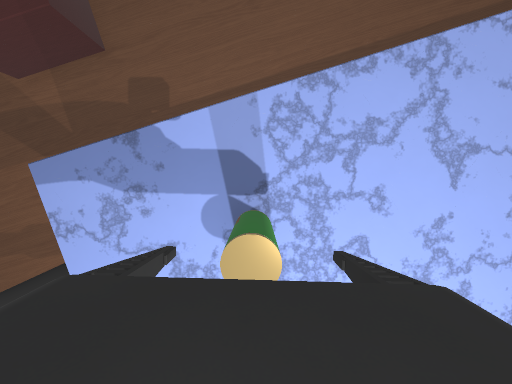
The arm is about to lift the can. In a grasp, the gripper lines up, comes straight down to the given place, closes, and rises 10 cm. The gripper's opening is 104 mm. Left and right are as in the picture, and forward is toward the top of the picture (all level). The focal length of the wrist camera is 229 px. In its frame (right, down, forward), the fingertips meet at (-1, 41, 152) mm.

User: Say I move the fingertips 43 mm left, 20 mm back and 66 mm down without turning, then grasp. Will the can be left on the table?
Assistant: Yes

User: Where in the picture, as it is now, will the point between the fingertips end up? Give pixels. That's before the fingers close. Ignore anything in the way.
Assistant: (210, 249)

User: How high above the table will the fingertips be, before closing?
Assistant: 109 mm
